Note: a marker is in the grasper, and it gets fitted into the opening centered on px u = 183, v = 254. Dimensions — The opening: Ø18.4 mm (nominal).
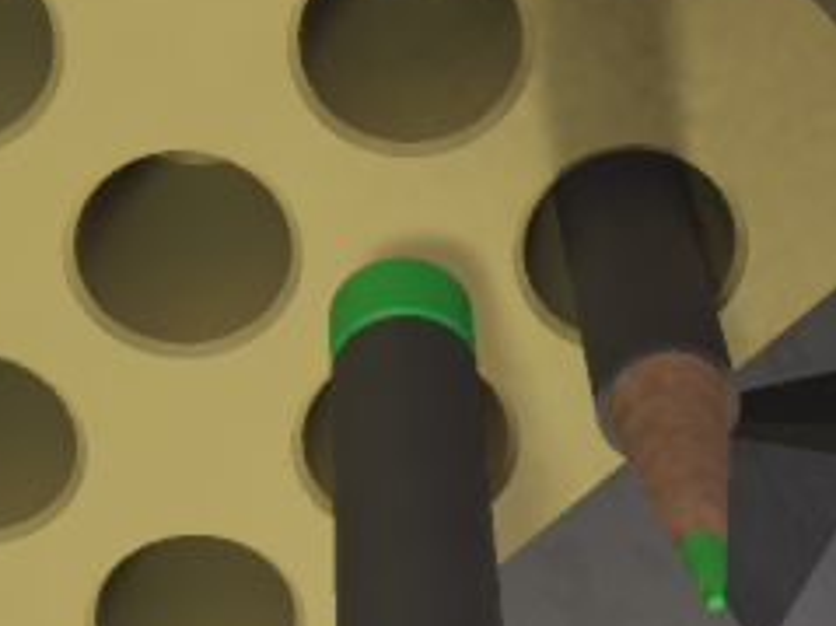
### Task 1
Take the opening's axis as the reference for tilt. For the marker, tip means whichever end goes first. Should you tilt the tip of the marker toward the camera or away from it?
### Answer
away
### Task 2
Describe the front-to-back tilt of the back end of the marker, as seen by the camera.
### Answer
Leaning away from the camera
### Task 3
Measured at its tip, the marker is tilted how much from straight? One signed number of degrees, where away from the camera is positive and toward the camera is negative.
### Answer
-5.2°
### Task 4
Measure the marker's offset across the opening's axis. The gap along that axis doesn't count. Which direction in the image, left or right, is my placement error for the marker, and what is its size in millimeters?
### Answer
Right, 17.5 mm
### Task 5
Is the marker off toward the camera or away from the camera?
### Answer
toward the camera
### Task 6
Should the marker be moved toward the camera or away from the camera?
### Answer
away from the camera
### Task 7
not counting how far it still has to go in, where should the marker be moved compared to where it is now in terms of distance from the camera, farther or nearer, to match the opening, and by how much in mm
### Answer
farther, 4.1 mm
